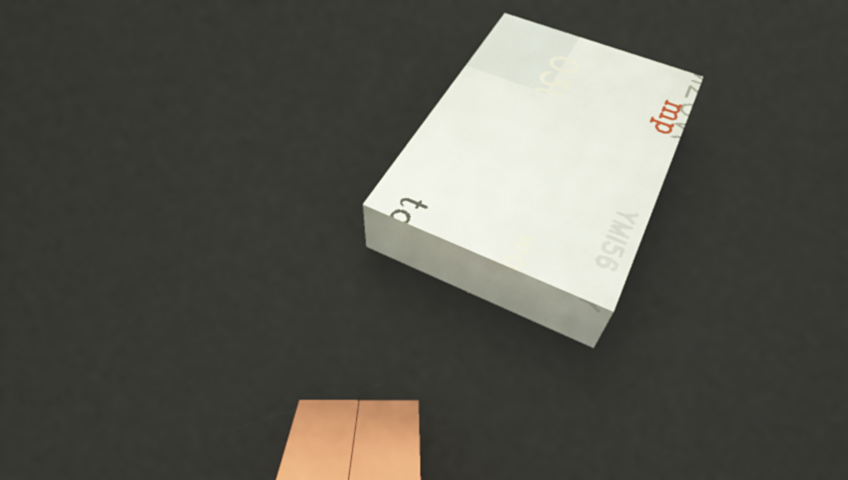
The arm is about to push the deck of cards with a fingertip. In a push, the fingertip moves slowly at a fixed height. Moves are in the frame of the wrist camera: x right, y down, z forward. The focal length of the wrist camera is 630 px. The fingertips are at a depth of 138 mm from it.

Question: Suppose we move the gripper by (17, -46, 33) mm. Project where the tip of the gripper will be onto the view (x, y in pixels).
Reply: (432, 215)

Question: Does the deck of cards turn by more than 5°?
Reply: Yes

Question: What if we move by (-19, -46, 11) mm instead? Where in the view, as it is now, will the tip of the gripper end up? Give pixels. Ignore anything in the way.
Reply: (284, 210)
